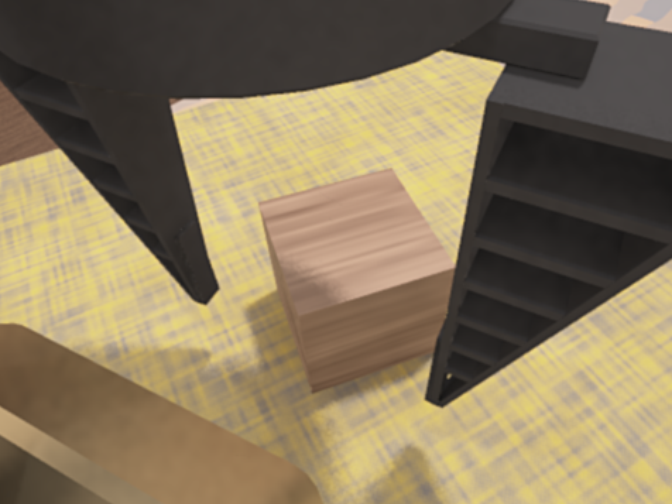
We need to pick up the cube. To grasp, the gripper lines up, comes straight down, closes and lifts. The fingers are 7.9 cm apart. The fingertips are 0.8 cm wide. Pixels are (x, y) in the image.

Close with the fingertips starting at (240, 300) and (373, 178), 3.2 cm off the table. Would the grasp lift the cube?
No.
